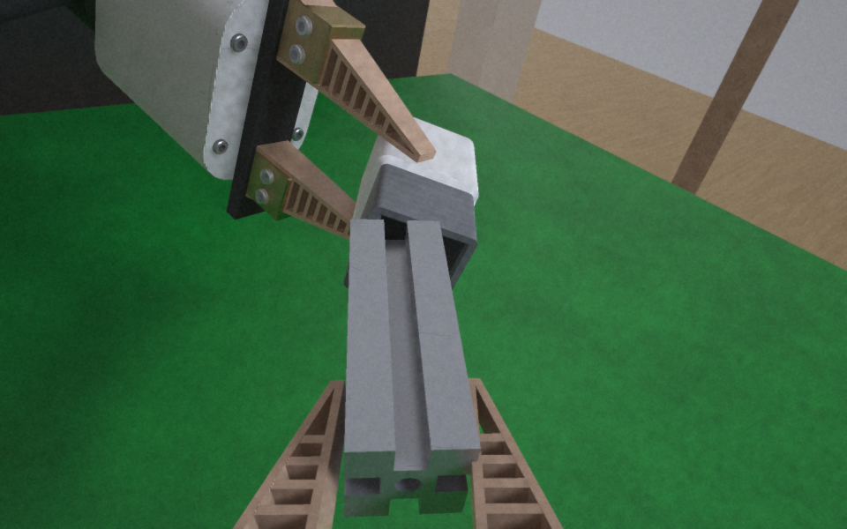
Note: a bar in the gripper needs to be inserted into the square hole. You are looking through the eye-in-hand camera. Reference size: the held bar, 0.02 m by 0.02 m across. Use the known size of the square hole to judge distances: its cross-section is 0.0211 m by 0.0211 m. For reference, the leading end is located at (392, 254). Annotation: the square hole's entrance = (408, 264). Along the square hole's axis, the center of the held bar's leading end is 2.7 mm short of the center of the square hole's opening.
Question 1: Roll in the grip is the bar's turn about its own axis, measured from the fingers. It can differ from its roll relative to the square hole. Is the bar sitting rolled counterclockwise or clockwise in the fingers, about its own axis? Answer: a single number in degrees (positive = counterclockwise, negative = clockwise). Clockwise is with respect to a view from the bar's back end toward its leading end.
-7
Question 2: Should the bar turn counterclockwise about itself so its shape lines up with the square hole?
no
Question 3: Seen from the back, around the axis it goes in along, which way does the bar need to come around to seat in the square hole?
Clockwise
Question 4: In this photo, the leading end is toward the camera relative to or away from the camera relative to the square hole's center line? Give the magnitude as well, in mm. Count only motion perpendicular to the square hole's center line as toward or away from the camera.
toward, 4.8 mm
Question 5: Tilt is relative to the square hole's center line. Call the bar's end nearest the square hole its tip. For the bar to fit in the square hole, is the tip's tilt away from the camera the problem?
No
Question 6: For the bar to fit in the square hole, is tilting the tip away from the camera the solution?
Yes
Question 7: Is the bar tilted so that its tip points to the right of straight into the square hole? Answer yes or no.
no
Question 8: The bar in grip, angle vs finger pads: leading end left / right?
left
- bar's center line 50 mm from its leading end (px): (405, 443)
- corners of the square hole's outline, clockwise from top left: (381, 217), (465, 246), (432, 306), (354, 282)
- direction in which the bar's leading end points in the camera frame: [-0.08, -0.65, 0.76]
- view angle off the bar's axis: 39°
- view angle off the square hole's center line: 38°
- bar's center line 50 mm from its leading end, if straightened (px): (371, 436)
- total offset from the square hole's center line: 6.2 mm
